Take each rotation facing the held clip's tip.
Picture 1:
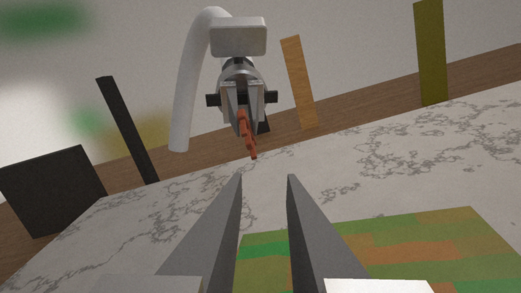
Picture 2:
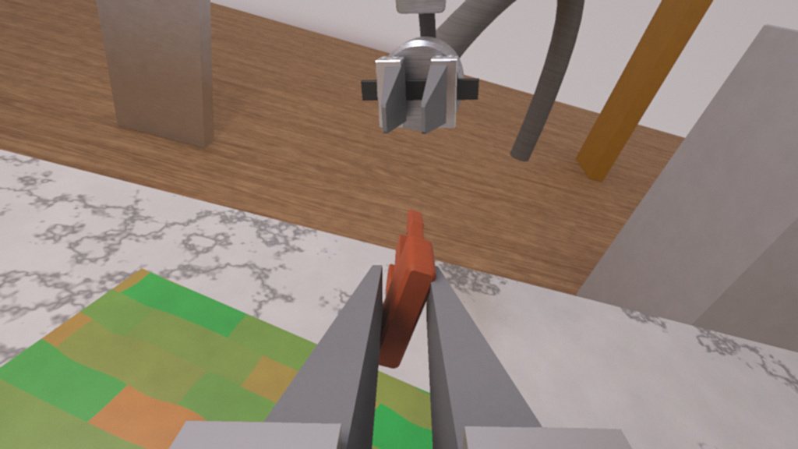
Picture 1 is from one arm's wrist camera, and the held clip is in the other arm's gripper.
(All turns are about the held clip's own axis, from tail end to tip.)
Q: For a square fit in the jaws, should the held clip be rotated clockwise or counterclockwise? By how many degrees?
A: Clockwise, 17°
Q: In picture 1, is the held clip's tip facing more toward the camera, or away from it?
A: Toward
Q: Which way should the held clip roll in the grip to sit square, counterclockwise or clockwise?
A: Clockwise
